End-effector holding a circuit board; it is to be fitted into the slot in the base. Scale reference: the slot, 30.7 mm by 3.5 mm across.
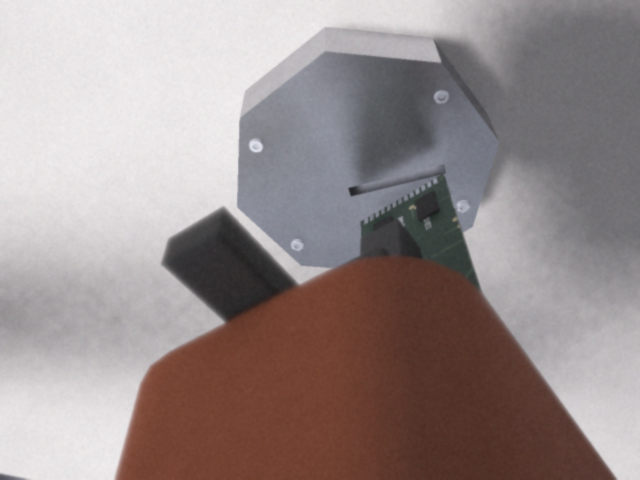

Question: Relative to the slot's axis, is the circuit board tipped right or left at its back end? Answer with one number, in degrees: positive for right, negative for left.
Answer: -1
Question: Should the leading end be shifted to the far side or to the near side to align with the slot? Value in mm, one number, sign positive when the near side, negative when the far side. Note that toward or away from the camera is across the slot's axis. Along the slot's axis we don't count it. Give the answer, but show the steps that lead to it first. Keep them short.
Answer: Leading end at (402, 199), slot at (396, 180)
Gap along the axis ≈ 9.7 mm
Pushed straight in, it lands at (399, 182)
Its miss has a component of 1.8 px to the far side
Scale that way ≈ 2.63 px/mm
Offset = 1.8 / 2.63 = 0.7 mm
=> 0.7
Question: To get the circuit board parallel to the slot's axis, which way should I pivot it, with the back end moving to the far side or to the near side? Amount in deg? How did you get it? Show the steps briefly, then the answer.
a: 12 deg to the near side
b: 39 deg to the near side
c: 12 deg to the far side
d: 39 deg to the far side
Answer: If it were straight, the circuit board would be seen about 36° from end-on
It's seen about 24° from end-on
Its back end leans 36 - 24 = 12° to the near side, so its leading end points to the far side
=> c
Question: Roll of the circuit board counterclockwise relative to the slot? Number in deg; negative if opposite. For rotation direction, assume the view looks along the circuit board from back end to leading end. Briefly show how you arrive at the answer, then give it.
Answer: Across its leading end, its midline runs from (362, 222) to (444, 175)
Matched to the slot, that would run from (356, 210) to (449, 188)
So it's rolled about 18° counterclockwise
=> 18
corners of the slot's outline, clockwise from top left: (347, 187), (443, 164), (445, 173), (350, 196)
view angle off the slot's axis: 34 deg
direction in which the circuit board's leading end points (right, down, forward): [0.05, -0.45, 0.89]
